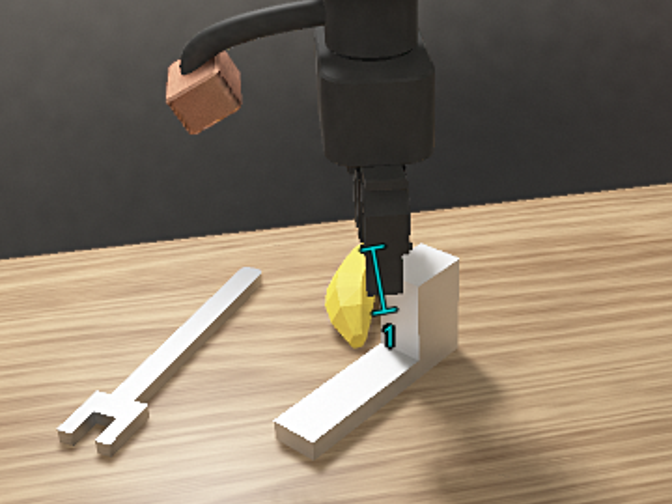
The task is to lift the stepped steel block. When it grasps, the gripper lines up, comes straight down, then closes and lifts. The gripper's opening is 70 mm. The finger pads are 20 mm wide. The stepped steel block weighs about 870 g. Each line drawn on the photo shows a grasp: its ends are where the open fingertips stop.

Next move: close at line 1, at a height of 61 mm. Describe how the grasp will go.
It slips out as the fingers close.
